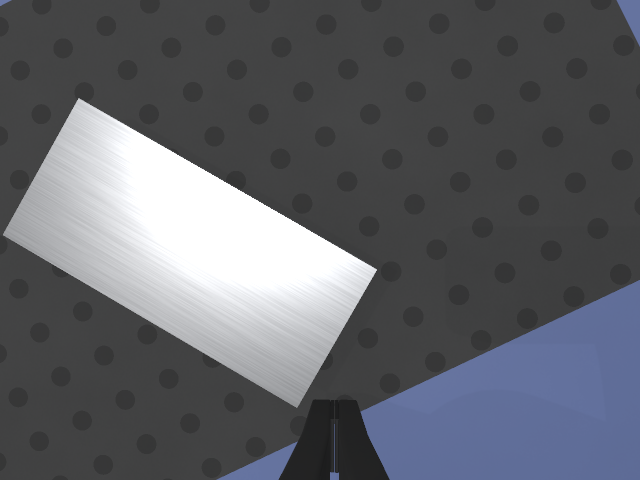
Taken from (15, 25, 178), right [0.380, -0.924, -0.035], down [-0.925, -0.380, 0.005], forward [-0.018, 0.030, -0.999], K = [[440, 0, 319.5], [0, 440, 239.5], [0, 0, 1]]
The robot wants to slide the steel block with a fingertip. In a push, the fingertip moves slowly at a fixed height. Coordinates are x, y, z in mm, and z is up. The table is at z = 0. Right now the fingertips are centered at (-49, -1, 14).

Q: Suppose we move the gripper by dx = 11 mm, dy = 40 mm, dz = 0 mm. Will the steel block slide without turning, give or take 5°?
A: No.

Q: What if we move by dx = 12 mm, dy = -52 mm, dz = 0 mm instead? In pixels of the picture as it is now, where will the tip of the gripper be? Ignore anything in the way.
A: (476, 448)

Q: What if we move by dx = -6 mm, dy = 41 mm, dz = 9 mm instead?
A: (221, 405)

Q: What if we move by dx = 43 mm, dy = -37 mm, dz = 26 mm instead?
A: (496, 377)

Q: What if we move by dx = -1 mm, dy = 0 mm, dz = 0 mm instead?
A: (333, 426)
